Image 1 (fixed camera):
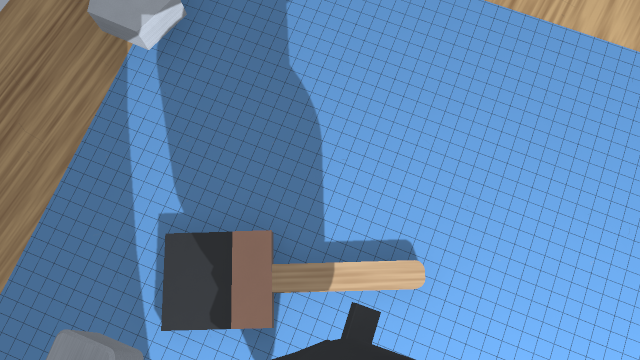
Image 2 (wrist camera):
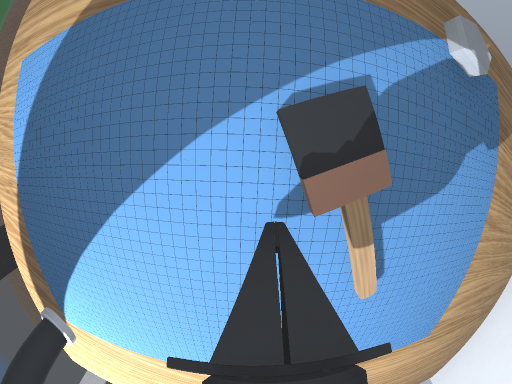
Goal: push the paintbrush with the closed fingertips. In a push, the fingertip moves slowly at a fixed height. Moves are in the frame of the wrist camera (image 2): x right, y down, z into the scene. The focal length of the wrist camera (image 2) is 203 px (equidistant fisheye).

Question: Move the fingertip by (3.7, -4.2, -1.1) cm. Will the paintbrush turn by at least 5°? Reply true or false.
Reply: true

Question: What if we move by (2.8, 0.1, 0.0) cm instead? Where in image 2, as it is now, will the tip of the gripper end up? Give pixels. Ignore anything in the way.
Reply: (314, 225)

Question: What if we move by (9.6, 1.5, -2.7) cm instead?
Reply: (413, 246)

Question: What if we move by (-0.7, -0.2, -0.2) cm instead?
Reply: (263, 222)

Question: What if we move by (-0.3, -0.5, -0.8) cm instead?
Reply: (271, 218)
